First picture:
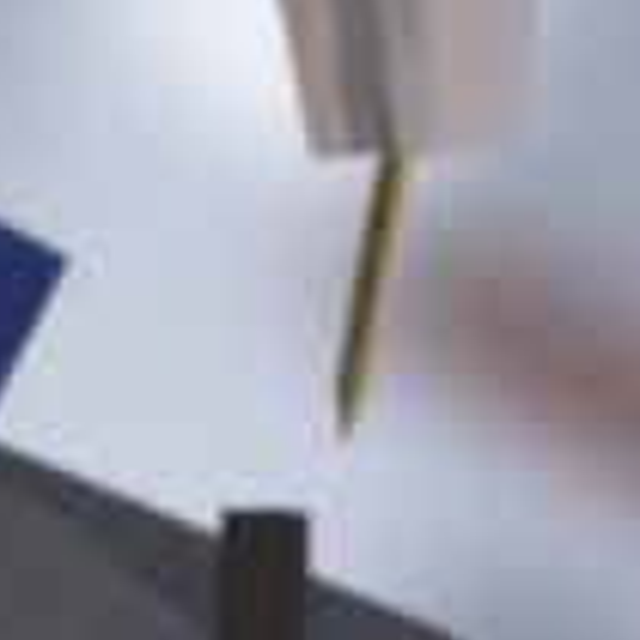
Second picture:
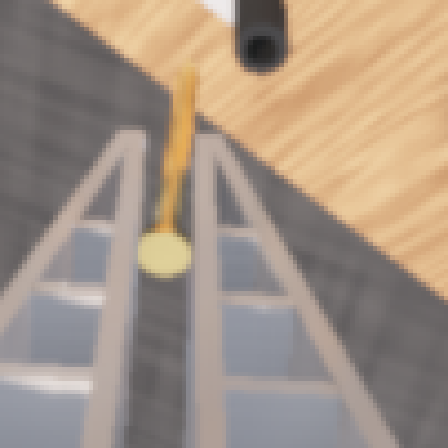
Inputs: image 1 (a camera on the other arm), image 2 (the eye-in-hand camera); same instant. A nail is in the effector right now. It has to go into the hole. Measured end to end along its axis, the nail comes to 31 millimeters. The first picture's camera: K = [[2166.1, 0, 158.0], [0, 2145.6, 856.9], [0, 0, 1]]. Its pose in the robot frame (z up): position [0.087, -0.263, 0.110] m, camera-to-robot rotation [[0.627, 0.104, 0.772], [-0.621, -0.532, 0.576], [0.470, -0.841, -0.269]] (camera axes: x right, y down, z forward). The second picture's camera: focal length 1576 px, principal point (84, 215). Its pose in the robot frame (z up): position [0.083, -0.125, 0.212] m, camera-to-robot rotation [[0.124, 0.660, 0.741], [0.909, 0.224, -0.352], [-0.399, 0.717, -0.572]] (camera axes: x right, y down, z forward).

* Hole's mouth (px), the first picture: (266, 511)
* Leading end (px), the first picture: (342, 445)
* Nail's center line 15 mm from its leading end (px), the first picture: (387, 204)
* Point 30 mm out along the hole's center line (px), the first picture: (288, 37)
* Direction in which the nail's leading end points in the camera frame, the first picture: [-0.17, 0.96, 0.20]
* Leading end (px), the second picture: (190, 58)
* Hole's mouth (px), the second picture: (261, 50)
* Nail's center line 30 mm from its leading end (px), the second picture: (163, 246)
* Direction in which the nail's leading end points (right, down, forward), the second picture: [0.13, -0.64, 0.76]
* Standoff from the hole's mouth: 4.9 mm
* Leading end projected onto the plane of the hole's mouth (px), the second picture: (191, 37)
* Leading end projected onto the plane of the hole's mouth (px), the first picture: (338, 523)
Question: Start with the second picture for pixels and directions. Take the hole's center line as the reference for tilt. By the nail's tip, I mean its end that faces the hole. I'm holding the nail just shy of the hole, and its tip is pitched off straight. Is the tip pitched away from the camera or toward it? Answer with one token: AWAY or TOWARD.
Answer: TOWARD
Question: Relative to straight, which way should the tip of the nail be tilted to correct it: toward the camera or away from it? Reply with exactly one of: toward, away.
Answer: away
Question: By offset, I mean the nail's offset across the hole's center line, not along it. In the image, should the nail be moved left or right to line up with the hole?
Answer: Right
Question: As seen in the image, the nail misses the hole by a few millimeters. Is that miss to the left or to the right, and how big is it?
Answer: To the left, 7.6 mm
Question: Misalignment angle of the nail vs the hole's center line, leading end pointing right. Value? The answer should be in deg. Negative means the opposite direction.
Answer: 4
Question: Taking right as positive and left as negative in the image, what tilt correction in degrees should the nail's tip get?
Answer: -4°
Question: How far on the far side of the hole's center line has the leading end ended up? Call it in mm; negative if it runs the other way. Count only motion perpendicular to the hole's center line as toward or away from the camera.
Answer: -1.6
